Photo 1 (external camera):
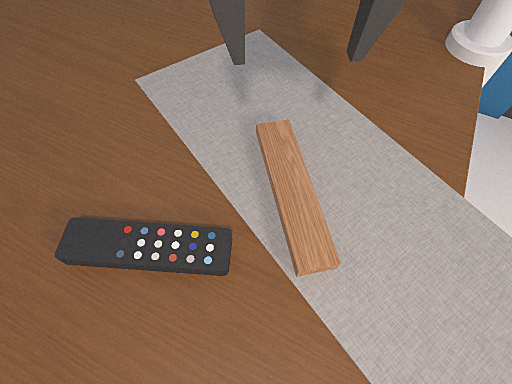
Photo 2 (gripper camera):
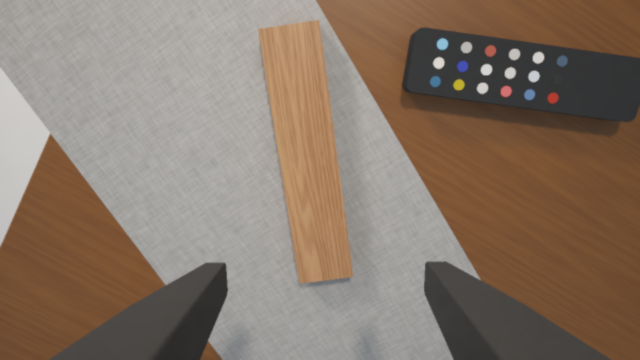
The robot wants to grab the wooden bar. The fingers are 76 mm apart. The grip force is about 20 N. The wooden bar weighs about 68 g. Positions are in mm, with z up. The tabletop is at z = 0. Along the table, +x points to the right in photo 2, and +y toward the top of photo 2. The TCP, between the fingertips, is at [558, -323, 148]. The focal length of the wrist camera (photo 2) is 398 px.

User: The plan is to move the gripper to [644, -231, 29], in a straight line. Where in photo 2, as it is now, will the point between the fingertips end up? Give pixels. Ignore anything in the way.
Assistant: [462, 58]

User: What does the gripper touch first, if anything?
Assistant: Nothing

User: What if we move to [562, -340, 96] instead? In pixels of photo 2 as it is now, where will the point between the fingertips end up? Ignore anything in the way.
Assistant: [332, 263]

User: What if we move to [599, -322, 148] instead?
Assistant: [431, 276]
